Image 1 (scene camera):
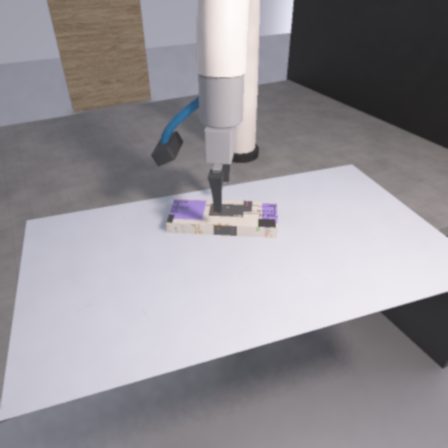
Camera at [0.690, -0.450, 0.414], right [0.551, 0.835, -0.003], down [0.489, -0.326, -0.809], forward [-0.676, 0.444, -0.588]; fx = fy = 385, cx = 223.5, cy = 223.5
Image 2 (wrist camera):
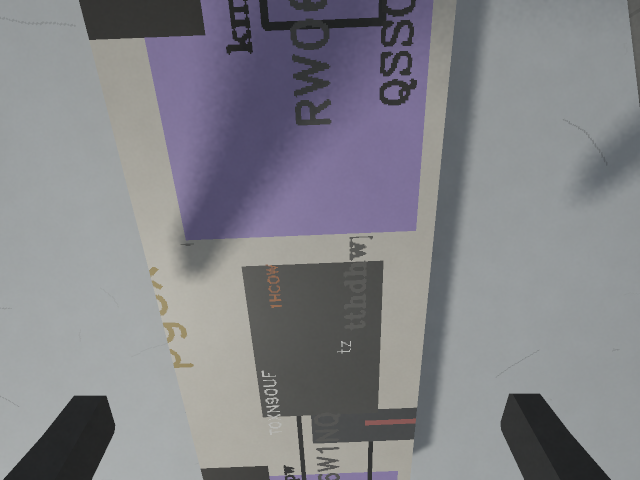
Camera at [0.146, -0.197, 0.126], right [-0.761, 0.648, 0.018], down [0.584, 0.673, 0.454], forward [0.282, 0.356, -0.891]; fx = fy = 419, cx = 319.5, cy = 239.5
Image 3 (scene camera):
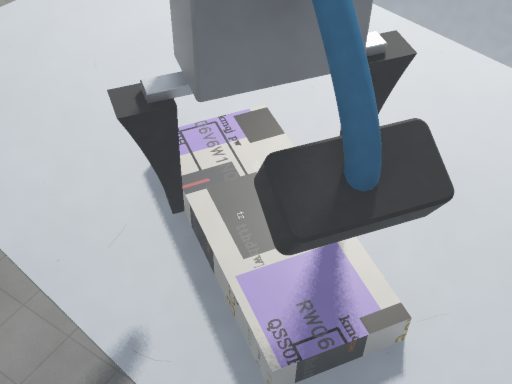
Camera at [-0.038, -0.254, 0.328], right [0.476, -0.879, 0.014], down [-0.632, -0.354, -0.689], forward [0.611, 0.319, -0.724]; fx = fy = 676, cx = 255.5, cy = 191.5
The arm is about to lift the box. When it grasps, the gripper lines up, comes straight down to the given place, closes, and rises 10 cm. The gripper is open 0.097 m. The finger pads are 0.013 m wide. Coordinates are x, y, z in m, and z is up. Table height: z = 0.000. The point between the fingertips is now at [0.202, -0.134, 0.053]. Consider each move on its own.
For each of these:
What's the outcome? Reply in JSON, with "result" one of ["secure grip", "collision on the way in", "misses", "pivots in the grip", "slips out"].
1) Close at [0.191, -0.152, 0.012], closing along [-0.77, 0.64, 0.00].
{"result": "secure grip"}
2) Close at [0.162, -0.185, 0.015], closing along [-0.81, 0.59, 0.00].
{"result": "secure grip"}
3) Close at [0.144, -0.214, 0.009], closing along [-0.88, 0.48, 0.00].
{"result": "slips out"}
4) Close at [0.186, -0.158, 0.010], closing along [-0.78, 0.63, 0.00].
{"result": "secure grip"}
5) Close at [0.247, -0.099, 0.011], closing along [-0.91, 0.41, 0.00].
{"result": "collision on the way in"}
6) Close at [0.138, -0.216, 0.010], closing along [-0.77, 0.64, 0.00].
{"result": "misses"}
